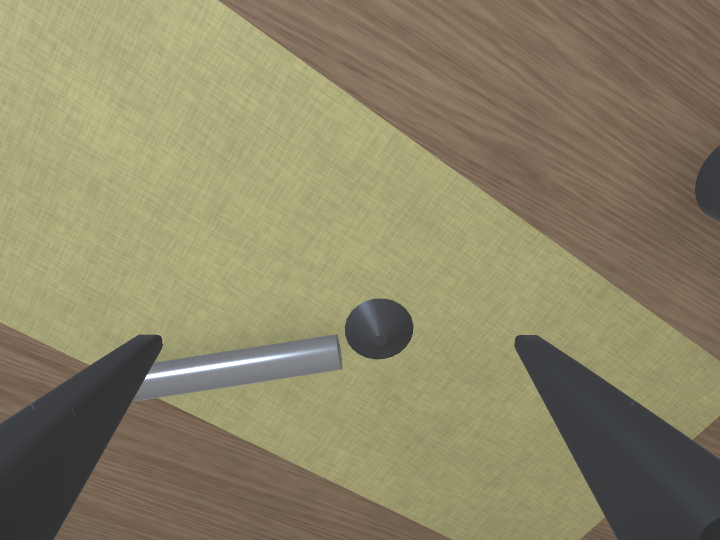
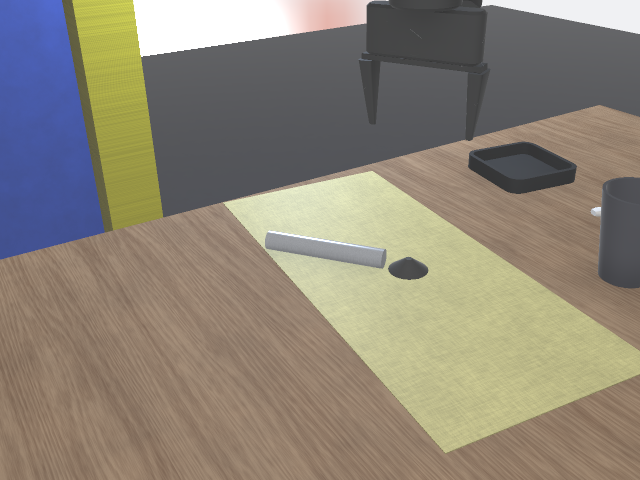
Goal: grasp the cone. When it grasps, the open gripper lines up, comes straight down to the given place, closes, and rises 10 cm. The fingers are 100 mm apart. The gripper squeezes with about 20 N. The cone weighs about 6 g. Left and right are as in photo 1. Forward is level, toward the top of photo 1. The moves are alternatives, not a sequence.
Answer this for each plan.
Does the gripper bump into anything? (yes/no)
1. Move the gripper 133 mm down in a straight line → yes
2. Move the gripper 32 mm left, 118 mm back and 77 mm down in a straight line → no
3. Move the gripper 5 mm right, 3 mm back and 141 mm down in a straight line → yes
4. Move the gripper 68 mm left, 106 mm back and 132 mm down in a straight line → yes
